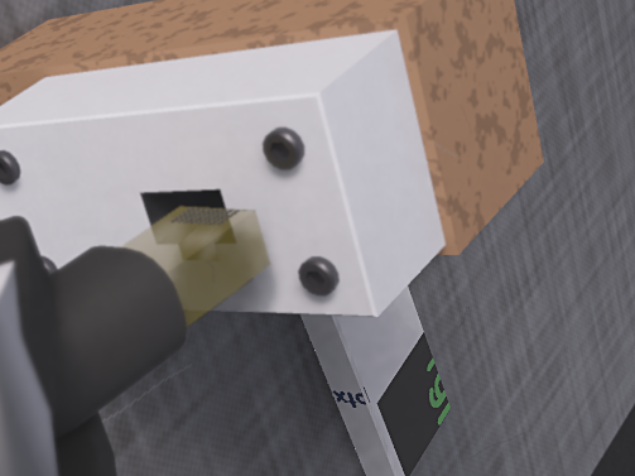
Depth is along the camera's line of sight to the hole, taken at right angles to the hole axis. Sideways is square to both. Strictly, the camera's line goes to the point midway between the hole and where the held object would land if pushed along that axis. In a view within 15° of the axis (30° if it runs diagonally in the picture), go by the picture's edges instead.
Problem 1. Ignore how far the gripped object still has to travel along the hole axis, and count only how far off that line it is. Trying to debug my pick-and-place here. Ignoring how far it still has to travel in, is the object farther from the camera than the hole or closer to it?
Closer

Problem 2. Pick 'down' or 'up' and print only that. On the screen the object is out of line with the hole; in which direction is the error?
down

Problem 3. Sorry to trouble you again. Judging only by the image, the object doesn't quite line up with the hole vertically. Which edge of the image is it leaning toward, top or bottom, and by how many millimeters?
Bottom, 4 mm

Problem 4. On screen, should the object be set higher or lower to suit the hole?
higher

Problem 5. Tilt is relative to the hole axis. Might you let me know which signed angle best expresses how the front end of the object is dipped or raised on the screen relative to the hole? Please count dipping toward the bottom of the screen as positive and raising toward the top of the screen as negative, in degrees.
+4°

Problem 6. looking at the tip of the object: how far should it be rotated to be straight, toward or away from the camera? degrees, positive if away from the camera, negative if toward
+7°

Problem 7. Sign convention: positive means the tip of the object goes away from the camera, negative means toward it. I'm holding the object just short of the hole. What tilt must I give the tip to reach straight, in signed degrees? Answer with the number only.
7
